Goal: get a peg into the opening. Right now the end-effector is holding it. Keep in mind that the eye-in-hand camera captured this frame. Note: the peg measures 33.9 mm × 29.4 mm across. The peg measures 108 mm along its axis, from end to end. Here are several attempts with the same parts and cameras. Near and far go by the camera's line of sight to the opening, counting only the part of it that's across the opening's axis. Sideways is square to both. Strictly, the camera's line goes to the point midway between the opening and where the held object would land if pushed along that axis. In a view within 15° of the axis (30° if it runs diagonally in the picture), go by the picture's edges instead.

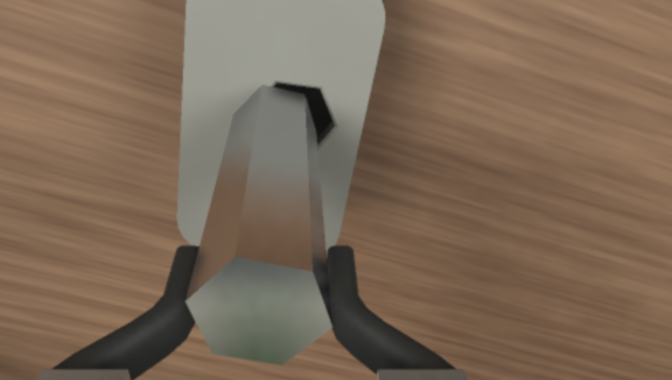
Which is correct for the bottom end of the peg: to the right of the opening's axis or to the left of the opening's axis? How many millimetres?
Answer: 7.1 mm left

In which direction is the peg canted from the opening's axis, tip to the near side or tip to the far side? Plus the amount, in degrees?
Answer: 0.0 degrees

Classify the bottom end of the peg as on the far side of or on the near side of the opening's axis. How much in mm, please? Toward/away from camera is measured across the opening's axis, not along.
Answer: 1.2 mm to the far side

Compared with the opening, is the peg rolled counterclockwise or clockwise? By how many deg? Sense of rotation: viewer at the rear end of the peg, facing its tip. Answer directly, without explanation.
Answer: 5.4 degrees clockwise

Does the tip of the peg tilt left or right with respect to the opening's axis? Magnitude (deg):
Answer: 0.0 degrees
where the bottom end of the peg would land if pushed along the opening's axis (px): (275, 123)
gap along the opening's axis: 0.2 mm

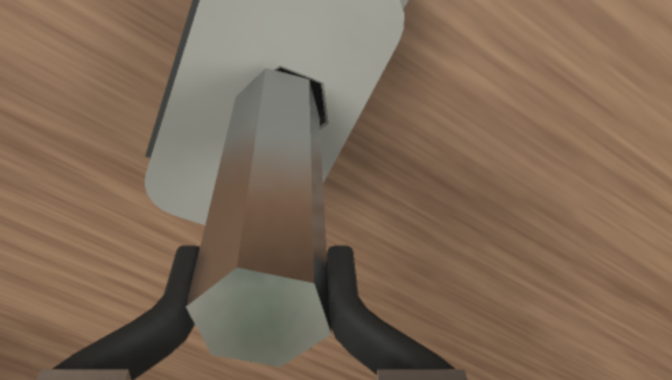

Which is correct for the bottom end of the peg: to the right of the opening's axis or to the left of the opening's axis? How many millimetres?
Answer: 3.5 mm left

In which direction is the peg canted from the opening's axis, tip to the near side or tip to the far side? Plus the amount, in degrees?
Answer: 0.0 degrees

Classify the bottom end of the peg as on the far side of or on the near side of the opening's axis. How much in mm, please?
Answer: 1.2 mm to the near side

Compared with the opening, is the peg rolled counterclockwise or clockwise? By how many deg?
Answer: 7.1 degrees counterclockwise

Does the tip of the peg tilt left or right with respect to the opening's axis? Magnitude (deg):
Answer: 0.0 degrees
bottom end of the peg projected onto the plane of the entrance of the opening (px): (278, 105)
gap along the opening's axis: 2.2 mm

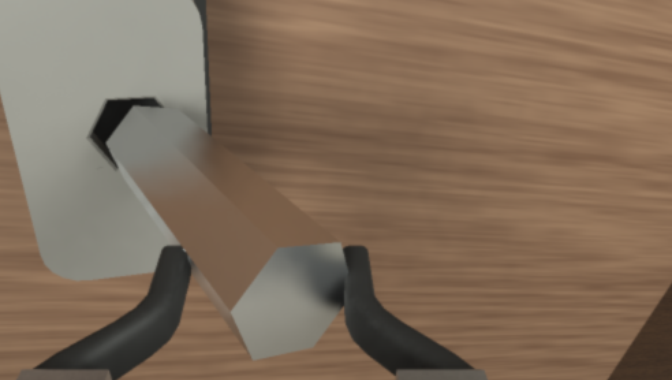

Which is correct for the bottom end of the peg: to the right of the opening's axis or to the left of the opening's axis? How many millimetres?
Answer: 5.9 mm right

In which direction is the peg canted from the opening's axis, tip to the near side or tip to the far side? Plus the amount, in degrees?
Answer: 6.0 degrees to the far side

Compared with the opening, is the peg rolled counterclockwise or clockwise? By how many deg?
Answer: 13.3 degrees clockwise

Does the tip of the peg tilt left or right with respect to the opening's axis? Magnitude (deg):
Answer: 16.4 degrees left
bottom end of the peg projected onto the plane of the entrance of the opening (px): (151, 134)
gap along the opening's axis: 8.9 mm

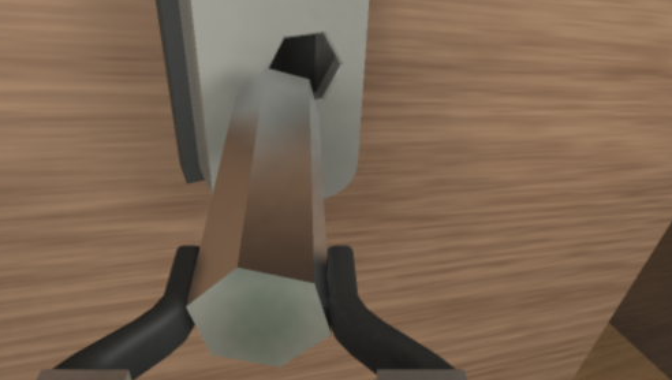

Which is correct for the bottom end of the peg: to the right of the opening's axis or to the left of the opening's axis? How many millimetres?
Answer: 17.9 mm left

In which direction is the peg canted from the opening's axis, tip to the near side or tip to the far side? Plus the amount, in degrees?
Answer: 12.9 degrees to the far side

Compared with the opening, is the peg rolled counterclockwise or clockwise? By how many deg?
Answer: 15.9 degrees clockwise

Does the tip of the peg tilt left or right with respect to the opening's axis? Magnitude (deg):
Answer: 16.4 degrees right
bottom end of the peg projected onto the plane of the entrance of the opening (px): (264, 89)
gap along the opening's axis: 17.2 mm

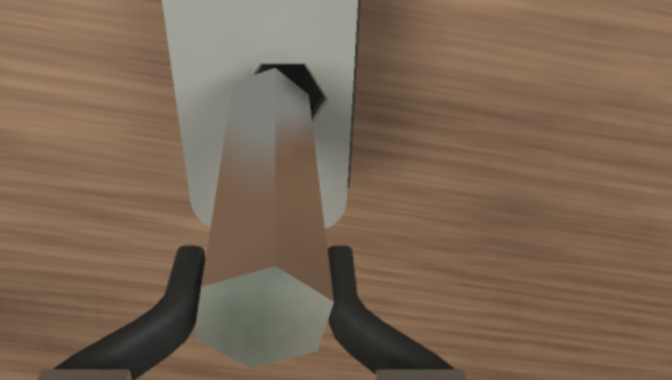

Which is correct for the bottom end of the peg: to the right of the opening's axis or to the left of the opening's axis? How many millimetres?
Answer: 6.2 mm left

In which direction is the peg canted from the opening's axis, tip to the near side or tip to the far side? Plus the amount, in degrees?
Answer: 0.4 degrees to the far side

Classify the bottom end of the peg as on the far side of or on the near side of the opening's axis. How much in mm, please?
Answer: 0.6 mm to the near side

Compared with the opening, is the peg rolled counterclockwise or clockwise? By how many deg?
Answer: 18.4 degrees counterclockwise

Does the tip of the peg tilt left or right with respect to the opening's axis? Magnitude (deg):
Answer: 2.4 degrees left
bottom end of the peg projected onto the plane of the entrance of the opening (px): (268, 96)
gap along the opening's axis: 10.2 mm

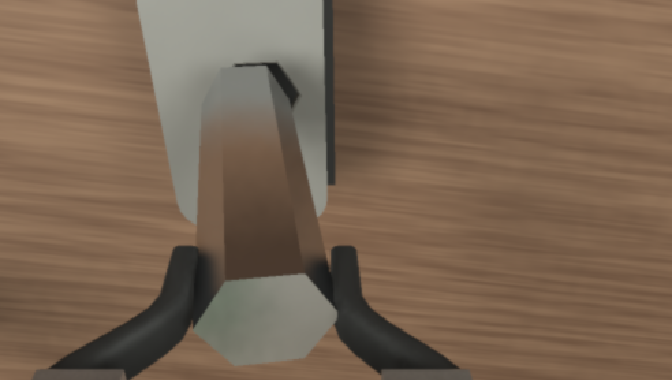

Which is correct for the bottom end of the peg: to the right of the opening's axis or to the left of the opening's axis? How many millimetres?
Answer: 5.1 mm left

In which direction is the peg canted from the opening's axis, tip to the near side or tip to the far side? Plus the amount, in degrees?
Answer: 1.8 degrees to the near side

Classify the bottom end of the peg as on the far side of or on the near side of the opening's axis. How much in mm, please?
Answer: 6.1 mm to the near side

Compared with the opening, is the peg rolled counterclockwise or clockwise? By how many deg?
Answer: 2.5 degrees clockwise

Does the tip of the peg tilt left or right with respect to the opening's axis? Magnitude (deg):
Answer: 8.2 degrees left
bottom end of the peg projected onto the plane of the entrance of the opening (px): (249, 81)
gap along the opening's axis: 20.4 mm
